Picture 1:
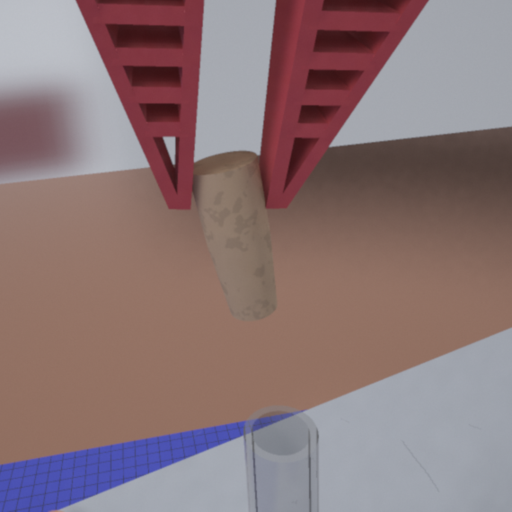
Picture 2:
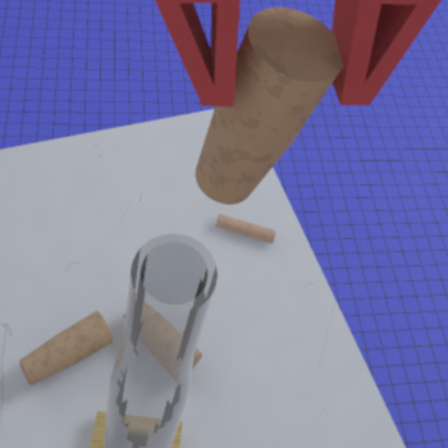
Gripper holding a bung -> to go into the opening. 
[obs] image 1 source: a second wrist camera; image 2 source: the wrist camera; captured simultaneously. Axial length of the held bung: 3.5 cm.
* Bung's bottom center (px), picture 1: (253, 306)
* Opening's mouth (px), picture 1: (280, 432)
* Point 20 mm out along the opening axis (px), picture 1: (278, 364)
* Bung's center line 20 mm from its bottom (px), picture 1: (236, 228)
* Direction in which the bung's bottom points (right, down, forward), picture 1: [0.22, 0.92, 0.31]
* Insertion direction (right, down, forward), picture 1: [0.08, 0.95, 0.29]
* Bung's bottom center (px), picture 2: (224, 178)
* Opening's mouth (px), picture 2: (174, 272)
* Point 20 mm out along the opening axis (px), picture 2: (184, 225)
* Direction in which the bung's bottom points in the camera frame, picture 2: [-0.32, 0.65, 0.69]
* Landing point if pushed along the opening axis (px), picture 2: (198, 272)
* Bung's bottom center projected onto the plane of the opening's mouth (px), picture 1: (260, 435)

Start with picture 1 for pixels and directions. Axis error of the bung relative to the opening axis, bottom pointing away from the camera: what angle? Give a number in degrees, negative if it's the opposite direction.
2

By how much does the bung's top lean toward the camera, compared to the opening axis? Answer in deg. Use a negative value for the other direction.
2

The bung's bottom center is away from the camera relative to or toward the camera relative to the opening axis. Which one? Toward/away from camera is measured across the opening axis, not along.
Toward

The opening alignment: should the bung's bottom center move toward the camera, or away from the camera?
Away

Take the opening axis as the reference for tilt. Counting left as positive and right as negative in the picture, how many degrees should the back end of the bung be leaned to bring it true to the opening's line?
-8°

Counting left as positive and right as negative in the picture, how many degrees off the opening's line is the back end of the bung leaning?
8°

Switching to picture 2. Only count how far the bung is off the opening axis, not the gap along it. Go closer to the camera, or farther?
Closer.

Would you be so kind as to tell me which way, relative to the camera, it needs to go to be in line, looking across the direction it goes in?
Toward the camera

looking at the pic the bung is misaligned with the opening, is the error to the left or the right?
to the right

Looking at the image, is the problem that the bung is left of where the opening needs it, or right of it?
It's right of it.
